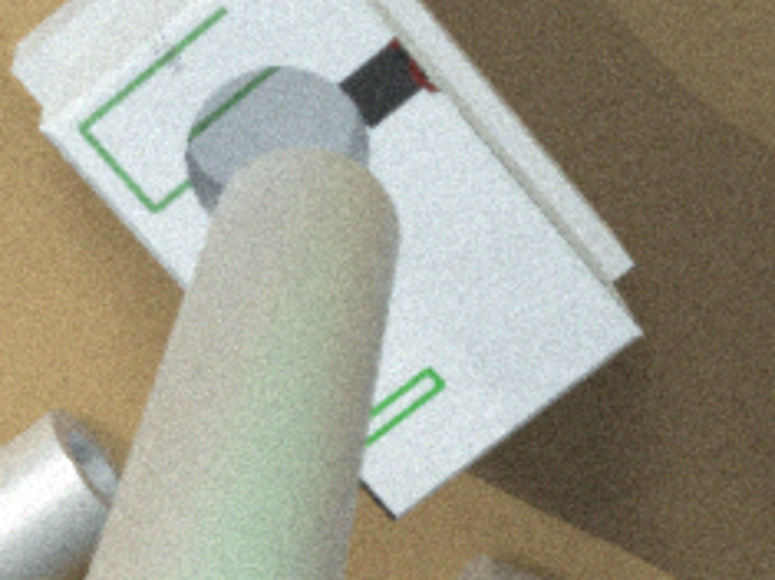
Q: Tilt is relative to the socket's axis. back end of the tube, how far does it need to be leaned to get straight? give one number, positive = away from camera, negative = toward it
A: -5°
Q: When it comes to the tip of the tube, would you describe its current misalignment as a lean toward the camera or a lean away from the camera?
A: Toward
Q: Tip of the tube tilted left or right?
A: Right
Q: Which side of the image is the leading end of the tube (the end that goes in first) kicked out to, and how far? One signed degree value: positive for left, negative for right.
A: -12°
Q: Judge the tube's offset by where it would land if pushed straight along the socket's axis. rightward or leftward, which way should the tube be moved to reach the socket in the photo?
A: leftward
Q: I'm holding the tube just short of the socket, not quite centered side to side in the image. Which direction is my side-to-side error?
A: Rightward.
